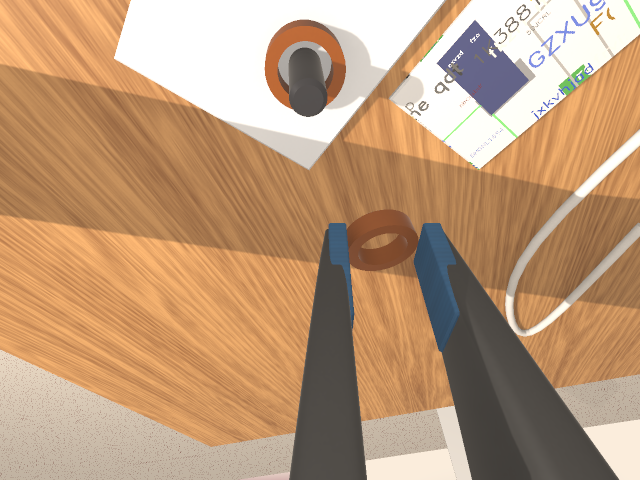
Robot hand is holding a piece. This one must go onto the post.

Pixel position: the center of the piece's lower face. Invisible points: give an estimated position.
(377, 233)

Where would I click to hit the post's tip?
(308, 100)

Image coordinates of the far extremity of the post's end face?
(312, 114)

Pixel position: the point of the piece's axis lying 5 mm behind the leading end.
(381, 246)

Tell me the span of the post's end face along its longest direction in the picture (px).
30 px

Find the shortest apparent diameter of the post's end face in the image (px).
29 px

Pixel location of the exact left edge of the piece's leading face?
(343, 243)

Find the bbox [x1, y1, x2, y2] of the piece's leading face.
[342, 208, 411, 255]

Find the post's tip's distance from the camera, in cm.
8.4 cm

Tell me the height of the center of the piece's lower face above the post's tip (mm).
4 mm

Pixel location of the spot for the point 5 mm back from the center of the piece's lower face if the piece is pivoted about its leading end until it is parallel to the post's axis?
(380, 245)

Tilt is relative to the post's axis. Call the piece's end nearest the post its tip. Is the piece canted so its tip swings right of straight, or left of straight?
Left

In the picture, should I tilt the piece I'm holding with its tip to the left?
No

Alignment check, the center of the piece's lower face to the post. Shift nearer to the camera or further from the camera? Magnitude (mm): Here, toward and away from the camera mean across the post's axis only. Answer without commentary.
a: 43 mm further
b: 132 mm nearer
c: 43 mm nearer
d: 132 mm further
c

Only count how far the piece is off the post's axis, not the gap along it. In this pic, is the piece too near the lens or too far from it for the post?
Too far

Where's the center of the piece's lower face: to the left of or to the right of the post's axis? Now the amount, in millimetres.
right, 10 mm

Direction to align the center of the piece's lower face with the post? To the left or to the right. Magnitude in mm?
left, 10 mm

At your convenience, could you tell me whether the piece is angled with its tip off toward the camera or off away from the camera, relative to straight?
Toward

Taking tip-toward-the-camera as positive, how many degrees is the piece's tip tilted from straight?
6 degrees
